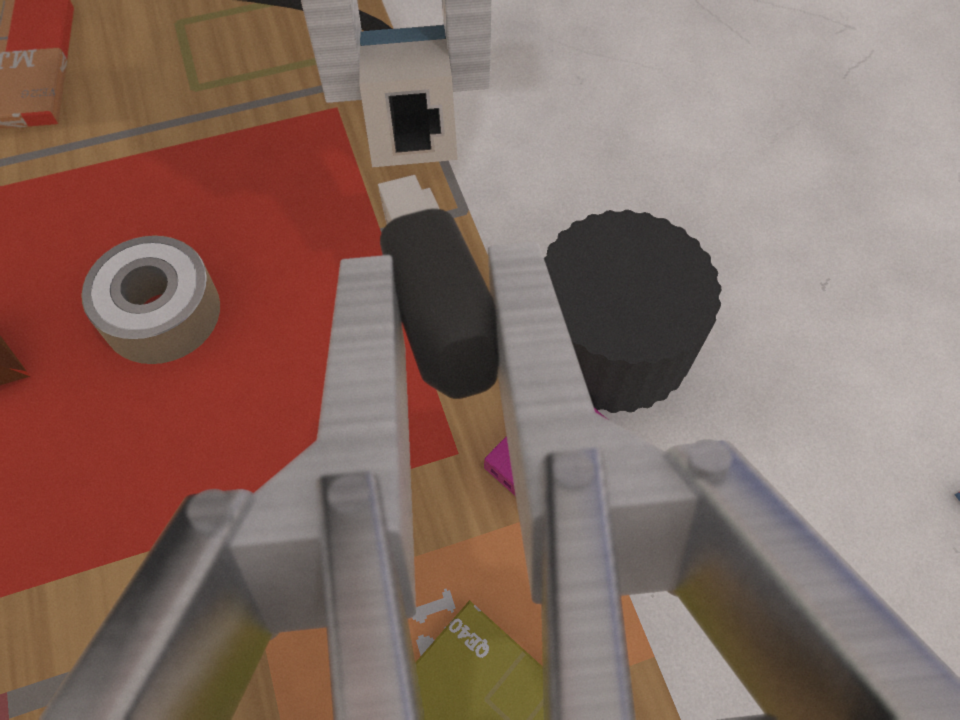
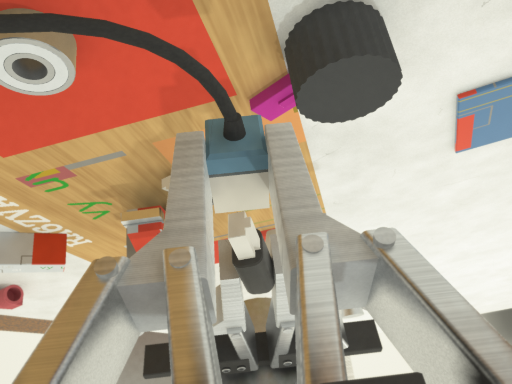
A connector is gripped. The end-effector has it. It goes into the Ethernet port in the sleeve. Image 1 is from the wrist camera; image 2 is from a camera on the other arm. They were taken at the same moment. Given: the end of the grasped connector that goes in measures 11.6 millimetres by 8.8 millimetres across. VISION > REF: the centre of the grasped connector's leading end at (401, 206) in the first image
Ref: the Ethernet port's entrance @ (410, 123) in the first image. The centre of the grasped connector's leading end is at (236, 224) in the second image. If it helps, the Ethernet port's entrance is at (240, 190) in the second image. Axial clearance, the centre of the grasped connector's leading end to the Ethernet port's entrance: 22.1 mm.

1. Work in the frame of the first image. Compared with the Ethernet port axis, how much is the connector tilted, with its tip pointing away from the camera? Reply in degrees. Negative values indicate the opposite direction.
1
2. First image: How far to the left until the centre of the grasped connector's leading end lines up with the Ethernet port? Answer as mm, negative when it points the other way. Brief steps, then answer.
Tip at (401, 206), Ethernet port at (410, 123)
Gap along the axis ≈ 22.1 mm
Pushed straight in, it lands at (398, 141)
Its miss has a component of 13.0 px to the left
Scale that way ≈ 5.16 px/mm
Offset = 13.0 / 5.16 = 2.5 mm
Final answer: -2.5
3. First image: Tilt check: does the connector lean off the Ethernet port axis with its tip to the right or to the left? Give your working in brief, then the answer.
Tip at (401, 206)
30 mm back along its center line: (445, 312)
If it were straight, that would be at (406, 320)
The difference has a component of 38.9 px to the right
At about 6.6 px/mm, that's 38.9 / 6.6 = 5.9 mm
Its rear end leans asin(5.9 / 30) = 11° that way, so its tip points to the left
Final answer: left
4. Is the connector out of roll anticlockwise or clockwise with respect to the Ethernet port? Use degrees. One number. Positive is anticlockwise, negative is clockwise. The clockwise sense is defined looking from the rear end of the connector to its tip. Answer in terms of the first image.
3
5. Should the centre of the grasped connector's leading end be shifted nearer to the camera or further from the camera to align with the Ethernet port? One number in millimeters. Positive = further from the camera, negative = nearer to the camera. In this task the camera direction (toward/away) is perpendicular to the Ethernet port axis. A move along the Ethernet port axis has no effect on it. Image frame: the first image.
-3.8
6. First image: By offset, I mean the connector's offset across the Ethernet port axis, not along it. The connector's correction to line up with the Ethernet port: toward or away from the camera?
Toward
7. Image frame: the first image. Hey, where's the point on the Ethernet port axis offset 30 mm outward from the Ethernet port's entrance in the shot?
(416, 213)
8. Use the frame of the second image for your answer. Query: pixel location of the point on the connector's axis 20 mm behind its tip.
(249, 253)
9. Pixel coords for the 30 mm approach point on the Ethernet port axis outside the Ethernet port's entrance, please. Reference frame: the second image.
(245, 243)
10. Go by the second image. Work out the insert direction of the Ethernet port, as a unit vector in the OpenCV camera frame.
[-0.04, -0.68, -0.73]
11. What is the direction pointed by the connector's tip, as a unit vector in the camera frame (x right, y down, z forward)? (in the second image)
[-0.24, -0.65, -0.72]
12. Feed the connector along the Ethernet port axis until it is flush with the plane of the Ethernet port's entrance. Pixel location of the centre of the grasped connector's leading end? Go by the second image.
(231, 182)
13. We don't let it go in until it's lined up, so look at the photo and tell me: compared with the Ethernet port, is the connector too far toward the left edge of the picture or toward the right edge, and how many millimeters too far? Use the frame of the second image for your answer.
Toward the left edge, 2.7 mm
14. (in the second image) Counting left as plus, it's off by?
2.7 mm
